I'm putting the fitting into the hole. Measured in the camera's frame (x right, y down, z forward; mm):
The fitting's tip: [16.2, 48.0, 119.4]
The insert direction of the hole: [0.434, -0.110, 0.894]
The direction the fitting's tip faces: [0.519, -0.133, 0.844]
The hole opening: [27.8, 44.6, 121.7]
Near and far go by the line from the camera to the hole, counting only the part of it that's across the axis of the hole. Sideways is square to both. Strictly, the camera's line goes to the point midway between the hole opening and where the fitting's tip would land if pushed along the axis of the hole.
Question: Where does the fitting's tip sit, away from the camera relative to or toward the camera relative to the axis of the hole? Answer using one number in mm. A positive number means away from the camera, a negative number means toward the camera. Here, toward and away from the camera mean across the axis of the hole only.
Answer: 6.9
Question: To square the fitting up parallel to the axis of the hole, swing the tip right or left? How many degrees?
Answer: Left, 4°
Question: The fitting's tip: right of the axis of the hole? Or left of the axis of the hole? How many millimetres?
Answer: Left, 7.0 mm
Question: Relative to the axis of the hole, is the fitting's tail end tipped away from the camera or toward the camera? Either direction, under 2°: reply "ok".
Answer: Away
